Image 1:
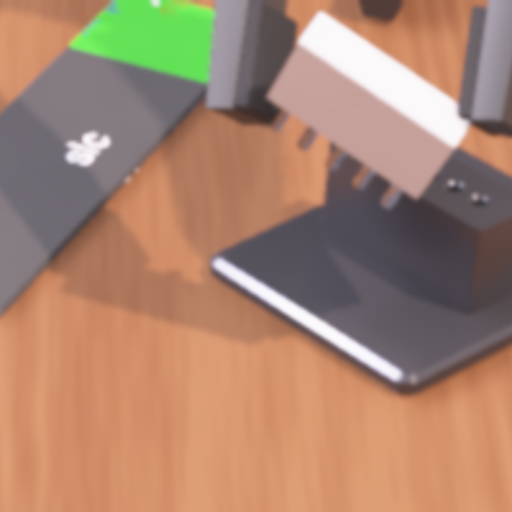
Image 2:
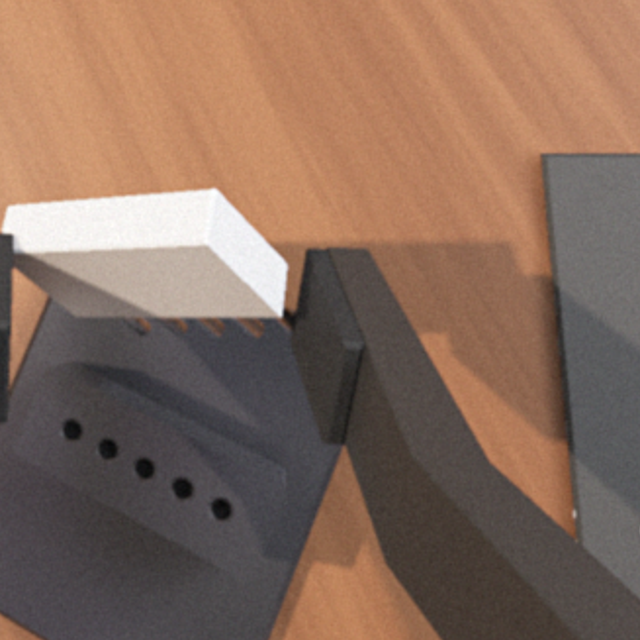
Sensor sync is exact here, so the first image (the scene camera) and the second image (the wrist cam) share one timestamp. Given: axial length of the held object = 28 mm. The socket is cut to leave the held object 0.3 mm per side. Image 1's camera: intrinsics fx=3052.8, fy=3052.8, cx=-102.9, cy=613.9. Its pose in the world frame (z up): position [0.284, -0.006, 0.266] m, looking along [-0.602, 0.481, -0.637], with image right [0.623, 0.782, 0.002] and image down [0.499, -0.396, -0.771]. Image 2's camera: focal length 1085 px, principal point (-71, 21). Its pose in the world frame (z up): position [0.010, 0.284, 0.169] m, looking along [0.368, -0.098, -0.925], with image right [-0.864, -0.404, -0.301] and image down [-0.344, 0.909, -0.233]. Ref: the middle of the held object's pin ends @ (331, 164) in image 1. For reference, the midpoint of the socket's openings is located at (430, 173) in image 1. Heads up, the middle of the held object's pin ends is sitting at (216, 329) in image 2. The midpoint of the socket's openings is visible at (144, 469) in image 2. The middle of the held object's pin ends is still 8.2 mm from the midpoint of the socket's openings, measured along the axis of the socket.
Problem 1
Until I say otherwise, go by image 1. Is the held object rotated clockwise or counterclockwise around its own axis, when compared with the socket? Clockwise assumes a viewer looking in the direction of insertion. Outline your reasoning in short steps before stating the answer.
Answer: Across its leading end, its midline runs from (270, 122) to (393, 206)
Matched to the socket, that would run from (287, 106) to (376, 222)
So it's rolled about 20° counterclockwise
So: Counterclockwise
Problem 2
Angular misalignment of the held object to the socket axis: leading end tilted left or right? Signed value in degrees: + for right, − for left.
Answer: -14
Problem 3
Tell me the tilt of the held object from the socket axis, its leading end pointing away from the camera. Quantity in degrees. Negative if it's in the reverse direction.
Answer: 31
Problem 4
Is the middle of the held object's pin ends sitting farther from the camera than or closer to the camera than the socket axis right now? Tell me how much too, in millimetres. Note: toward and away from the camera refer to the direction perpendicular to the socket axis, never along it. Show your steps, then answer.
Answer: Leading end at (331, 164), socket at (430, 173)
Gap along the axis ≈ 8.2 mm
Pushed straight in, it lands at (326, 211)
Its miss has a component of 47.9 px closer to the camera
Scale that way ≈ 3.44 px/mm
Offset = 47.9 / 3.44 = 13.9 mm
So: Closer, 13.9 mm
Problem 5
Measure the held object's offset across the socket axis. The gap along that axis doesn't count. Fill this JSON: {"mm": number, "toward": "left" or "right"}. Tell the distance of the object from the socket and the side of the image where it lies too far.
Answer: {"mm": 14.9, "toward": "left"}
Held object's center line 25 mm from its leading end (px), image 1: (382, 87)
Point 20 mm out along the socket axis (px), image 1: (445, 57)
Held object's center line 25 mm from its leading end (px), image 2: (111, 234)
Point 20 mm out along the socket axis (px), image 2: (123, 496)
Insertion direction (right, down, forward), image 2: [0.30, 0.23, 0.92]
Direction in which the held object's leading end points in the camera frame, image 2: [0.61, 0.57, 0.55]
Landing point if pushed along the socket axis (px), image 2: (220, 327)
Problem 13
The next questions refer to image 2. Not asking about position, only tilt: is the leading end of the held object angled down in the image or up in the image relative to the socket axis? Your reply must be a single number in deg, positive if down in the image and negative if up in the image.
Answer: 25
